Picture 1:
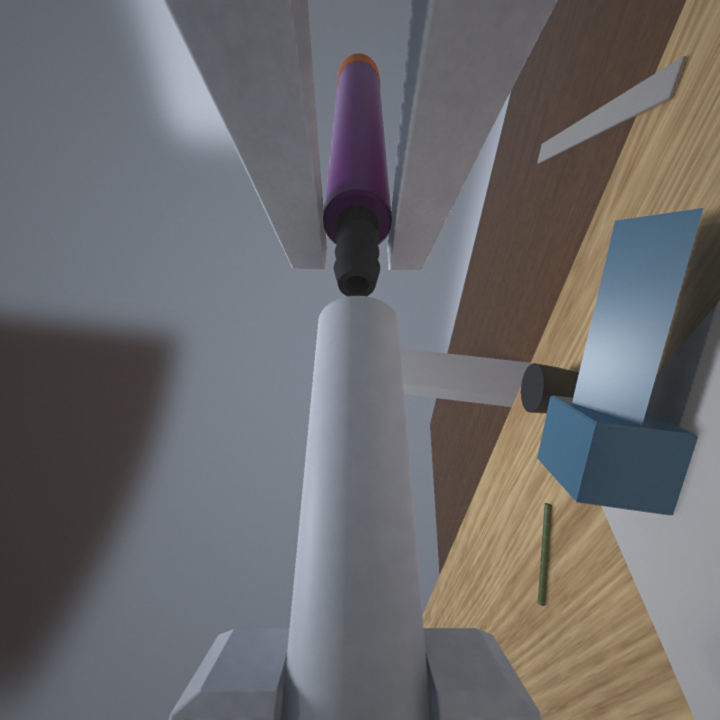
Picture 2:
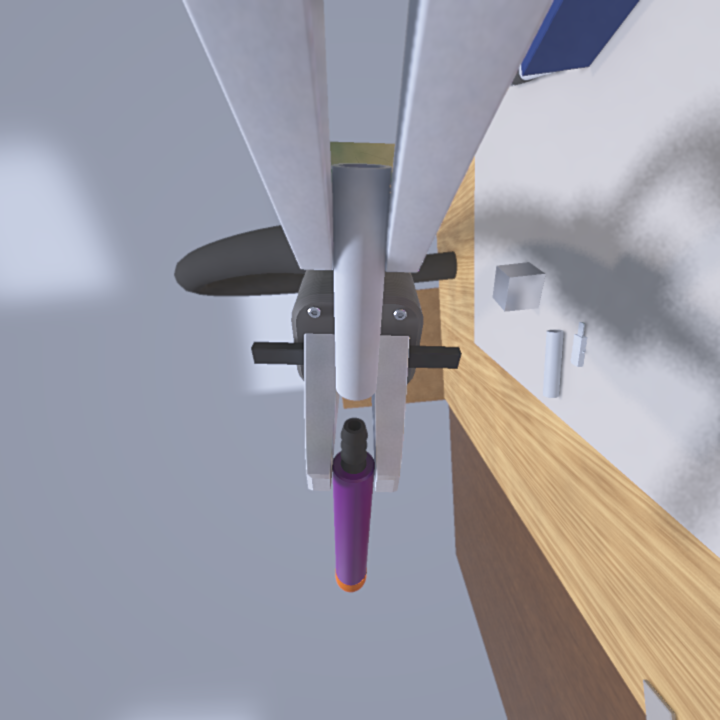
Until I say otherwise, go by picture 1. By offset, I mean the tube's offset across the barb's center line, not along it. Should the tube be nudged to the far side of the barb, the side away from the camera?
Yes
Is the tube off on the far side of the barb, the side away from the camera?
No
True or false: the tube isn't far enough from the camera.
True
